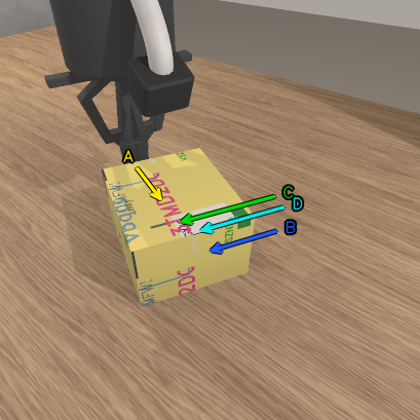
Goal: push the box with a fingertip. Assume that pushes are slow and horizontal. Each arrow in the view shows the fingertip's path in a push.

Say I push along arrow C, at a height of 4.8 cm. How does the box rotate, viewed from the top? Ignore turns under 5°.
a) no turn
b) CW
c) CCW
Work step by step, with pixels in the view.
The push goes from (274, 196) to (182, 221).
In the view, it goes mostly left.
The center of mass is at (173, 220). Projected to the push's height, it's at (172, 200).
The push's line passes below the center of mass.
Pushing left, below the center of mass, turns it clockwise.
Answer: b
